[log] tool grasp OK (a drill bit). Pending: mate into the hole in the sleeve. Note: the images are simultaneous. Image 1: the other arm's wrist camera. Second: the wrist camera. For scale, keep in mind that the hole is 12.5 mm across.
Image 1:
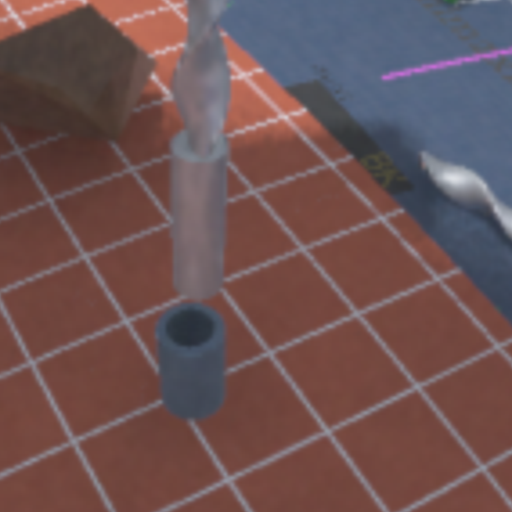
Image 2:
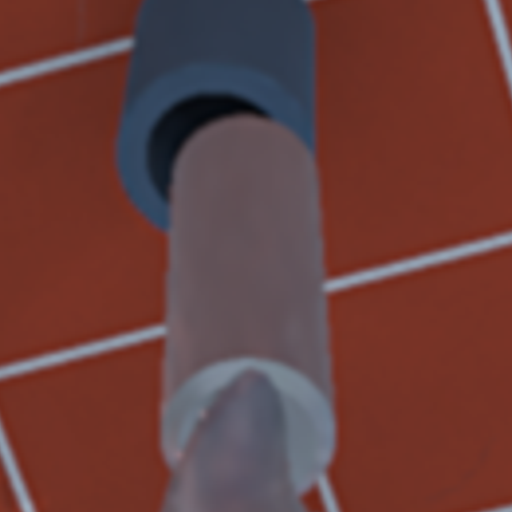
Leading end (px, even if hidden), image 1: (197, 285)
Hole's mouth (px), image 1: (190, 327)
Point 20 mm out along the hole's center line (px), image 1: (187, 273)
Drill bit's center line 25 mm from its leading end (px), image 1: (198, 210)
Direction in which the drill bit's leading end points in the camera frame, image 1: [-0.06, 0.55, 0.84]
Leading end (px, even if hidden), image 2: (245, 177)
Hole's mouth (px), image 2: (215, 157)
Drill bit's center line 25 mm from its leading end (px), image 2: (246, 311)
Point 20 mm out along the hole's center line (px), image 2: (207, 254)
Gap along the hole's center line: 12 mm
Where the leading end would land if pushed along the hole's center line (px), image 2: (248, 123)
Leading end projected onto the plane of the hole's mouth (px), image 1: (198, 316)
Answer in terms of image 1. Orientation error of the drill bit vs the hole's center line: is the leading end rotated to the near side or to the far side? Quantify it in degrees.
0 degrees
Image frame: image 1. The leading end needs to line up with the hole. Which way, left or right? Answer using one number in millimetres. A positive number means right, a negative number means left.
-2
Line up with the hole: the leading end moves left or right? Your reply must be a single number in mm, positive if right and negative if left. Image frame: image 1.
-2
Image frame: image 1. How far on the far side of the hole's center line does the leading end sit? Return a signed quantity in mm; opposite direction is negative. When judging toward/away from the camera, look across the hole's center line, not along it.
4
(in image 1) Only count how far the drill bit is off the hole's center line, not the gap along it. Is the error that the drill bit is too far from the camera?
Yes
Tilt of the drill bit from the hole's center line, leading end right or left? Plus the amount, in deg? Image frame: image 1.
2 degrees left
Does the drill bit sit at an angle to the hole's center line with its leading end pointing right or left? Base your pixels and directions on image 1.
Left
